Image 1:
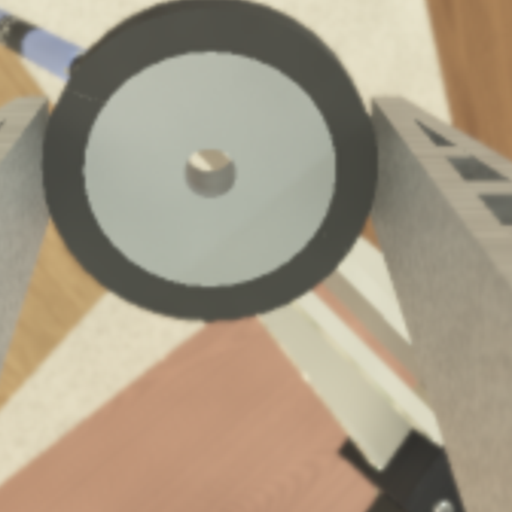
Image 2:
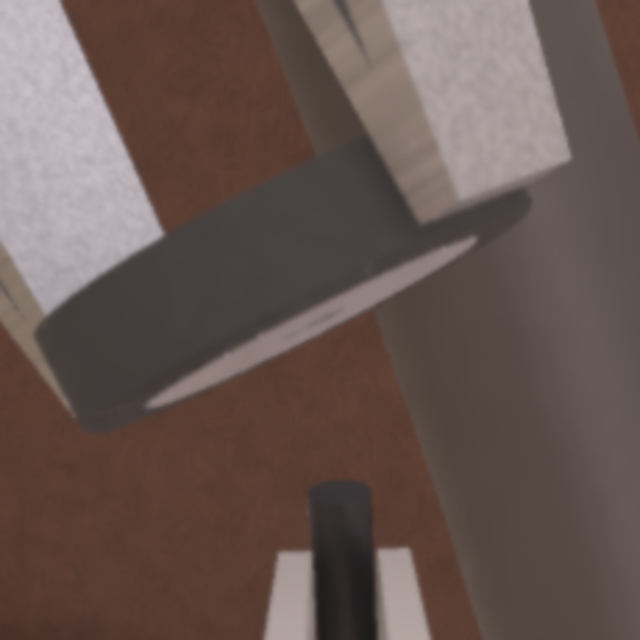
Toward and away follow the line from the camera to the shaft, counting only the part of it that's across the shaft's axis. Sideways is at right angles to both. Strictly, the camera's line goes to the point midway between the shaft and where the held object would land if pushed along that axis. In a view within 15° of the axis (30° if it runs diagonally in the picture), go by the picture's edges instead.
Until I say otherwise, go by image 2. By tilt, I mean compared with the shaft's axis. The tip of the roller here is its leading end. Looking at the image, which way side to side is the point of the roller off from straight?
Right

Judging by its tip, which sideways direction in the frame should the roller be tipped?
Left

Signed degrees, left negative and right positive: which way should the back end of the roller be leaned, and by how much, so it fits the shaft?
+24°

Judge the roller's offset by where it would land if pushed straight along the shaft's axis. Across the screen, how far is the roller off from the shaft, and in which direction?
1.5 mm to the left

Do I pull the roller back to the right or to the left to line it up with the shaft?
right

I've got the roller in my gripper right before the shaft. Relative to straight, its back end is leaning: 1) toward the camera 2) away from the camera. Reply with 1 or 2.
2

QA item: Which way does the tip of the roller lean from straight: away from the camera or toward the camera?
The tip leans 20° toward the camera.

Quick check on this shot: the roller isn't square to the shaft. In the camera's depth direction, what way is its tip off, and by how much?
Toward the camera, 20°
